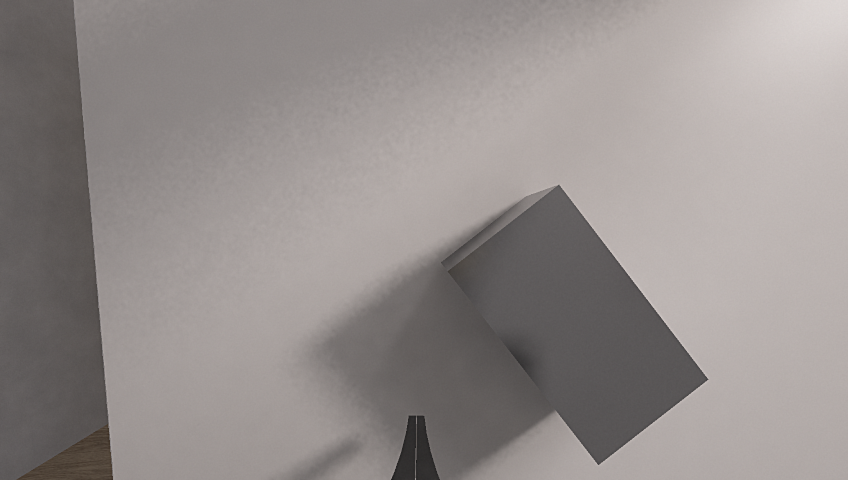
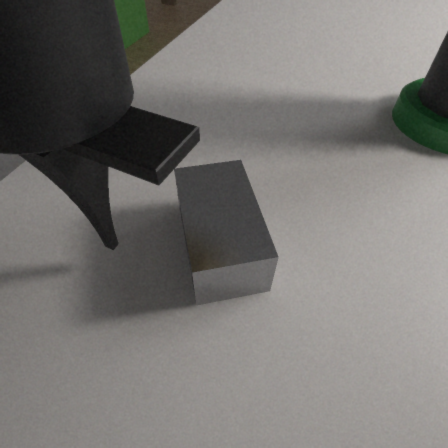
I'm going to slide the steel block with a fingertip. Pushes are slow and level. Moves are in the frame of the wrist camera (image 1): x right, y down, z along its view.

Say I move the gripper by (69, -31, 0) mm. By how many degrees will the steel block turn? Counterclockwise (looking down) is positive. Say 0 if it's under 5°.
47

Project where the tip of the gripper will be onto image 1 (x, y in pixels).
(623, 325)

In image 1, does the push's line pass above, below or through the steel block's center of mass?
Below it
